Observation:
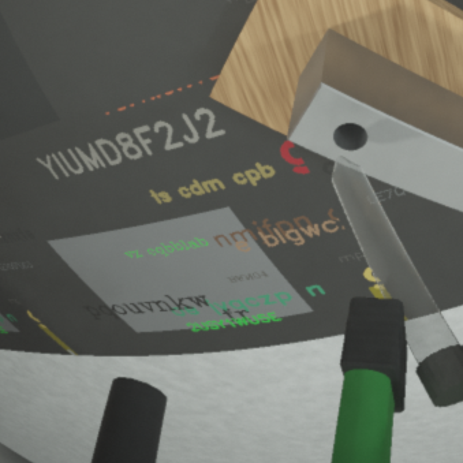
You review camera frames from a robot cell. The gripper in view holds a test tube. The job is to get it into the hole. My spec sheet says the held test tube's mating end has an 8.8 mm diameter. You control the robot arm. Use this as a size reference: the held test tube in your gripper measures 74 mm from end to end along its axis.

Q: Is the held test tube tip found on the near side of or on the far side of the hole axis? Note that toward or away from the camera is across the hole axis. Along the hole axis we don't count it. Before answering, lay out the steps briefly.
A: Tip at (339, 158), hole at (350, 137)
Gap along the axis ≈ 7.8 mm
Pushed straight in, it lands at (340, 141)
Its miss has a component of 5.3 px to the far side
Scale that way ≈ 2.76 px/mm
Offset = 5.3 / 2.76 = 1.9 mm
So: Far side

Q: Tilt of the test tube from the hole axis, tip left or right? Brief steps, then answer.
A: Tip at (339, 158)
50 mm back along its center line: (409, 300)
If it were straight, that would be at (337, 308)
The difference has a component of 72.1 px right
At about 5.0 px/mm, that's 72.1 / 5.0 = 14.4 mm
Its back end leans asin(14.4 / 50) = 17° that way, so its tip points left
So: Left

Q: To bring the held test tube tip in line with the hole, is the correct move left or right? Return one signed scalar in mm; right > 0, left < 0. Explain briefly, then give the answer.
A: Tip at (339, 158), hole at (350, 137)
Gap along the axis ≈ 7.8 mm
Pushed straight in, it lands at (340, 141)
Its miss has a component of 10.0 px left
Scale that way ≈ 3.47 px/mm
Offset = 10.0 / 3.47 = 2.9 mm
So: 2.9
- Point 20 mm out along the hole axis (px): (350, 182)
